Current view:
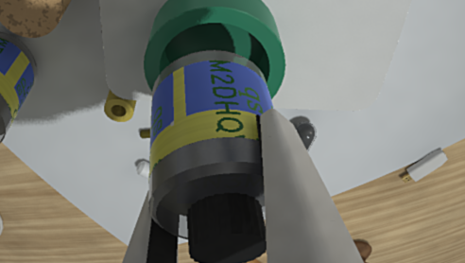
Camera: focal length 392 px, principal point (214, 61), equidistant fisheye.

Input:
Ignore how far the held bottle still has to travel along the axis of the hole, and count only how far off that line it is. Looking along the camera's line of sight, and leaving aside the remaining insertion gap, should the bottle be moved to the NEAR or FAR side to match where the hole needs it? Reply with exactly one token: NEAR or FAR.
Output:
NEAR

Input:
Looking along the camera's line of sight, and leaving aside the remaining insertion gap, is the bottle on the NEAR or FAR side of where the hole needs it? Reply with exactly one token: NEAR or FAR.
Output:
FAR

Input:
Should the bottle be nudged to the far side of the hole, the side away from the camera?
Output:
No

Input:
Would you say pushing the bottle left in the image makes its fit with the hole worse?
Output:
Yes

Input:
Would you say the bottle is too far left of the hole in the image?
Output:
Yes

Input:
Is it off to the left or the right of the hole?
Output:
left

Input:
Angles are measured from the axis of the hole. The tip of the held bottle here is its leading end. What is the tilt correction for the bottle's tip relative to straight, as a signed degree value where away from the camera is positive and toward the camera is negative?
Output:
+3°

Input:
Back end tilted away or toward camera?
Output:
away

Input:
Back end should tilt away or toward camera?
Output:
toward

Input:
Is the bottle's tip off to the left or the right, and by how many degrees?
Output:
The left, 5°

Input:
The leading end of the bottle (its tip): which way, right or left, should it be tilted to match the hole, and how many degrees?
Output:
Right, 5°

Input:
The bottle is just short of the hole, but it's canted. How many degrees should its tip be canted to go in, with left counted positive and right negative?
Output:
-5°
